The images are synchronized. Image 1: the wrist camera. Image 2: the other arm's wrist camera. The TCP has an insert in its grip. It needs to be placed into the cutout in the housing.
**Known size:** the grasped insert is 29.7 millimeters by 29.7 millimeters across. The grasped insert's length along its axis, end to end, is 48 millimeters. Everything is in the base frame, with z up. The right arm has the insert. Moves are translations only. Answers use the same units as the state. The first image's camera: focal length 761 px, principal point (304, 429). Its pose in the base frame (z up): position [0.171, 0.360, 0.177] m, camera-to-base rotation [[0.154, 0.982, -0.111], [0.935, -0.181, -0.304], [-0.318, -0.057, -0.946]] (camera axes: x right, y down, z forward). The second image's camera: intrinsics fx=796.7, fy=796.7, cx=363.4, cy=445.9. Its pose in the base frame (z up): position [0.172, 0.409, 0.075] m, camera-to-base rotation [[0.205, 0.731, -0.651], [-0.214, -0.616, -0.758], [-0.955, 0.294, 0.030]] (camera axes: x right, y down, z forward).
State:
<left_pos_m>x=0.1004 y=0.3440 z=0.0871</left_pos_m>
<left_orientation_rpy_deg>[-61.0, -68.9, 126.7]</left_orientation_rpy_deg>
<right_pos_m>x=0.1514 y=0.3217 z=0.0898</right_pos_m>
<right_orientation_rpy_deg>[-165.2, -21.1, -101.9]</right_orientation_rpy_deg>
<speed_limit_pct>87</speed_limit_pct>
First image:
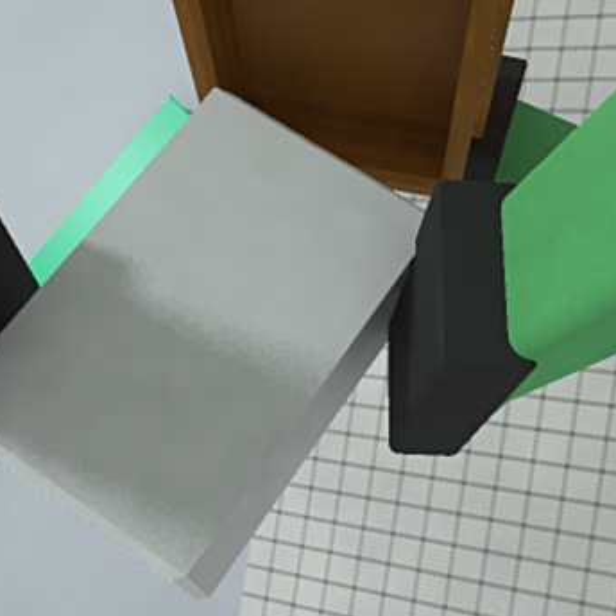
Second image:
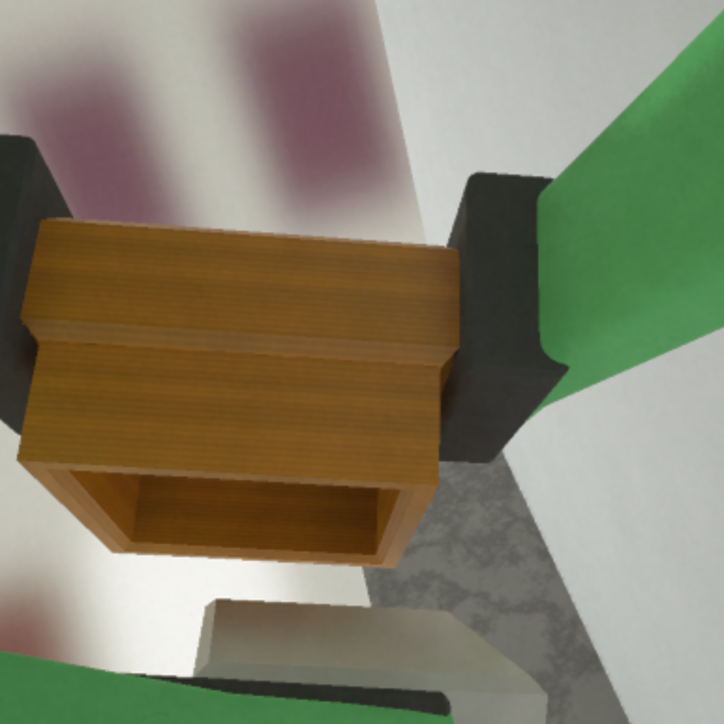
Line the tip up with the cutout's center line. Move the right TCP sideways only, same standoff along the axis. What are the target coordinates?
x=0.1485 y=0.3241 z=0.1008
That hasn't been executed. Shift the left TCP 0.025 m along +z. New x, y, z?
x=0.1004 y=0.3440 z=0.1121
